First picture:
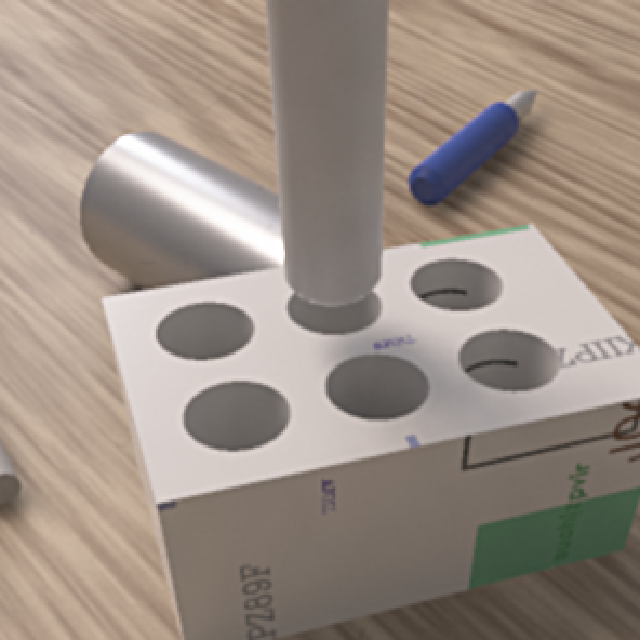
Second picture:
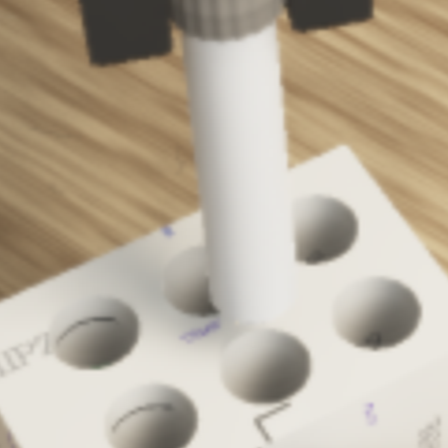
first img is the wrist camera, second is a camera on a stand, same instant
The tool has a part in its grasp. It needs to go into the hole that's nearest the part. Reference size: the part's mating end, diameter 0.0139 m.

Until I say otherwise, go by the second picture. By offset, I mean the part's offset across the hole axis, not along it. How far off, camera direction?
7.0 mm too far from the camera.
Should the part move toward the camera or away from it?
toward
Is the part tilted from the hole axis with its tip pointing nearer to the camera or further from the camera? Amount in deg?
Nearer, 6 degrees
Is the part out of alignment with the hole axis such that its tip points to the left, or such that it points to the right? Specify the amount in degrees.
0 degrees
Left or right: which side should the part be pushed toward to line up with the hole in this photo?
right
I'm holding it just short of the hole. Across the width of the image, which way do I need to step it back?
To the right.
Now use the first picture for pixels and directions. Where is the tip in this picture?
[333, 276]
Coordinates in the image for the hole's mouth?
[334, 306]
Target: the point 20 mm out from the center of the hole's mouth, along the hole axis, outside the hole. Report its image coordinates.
[333, 186]
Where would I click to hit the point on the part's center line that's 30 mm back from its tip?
[328, 73]
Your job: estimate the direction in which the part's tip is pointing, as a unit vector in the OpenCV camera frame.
[0.00, 0.60, 0.80]
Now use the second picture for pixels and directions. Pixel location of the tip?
[254, 294]
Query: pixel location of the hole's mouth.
[265, 366]
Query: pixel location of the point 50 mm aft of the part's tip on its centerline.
[231, 60]
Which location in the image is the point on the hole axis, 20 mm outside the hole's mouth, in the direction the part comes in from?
[258, 290]
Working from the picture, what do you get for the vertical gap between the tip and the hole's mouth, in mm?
9.9 mm
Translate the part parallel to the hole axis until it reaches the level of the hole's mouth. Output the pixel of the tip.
[258, 332]
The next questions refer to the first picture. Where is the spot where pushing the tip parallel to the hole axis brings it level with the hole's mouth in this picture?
[333, 333]
